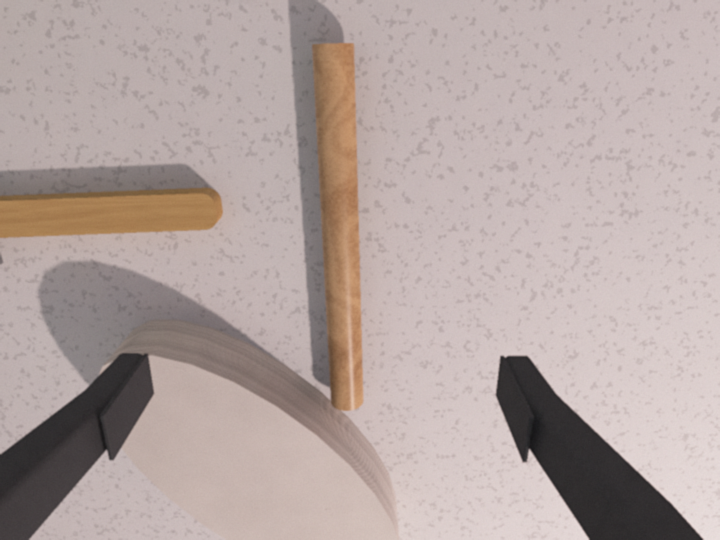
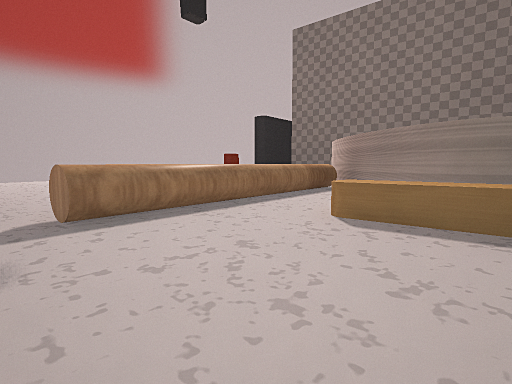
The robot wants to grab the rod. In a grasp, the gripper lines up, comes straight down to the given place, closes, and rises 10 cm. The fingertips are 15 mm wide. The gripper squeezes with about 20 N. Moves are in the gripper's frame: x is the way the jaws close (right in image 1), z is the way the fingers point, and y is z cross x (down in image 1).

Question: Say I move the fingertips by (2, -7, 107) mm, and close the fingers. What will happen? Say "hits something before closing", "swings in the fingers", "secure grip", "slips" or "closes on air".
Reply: secure grip

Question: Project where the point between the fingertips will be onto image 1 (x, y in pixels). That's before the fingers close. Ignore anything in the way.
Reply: (341, 244)
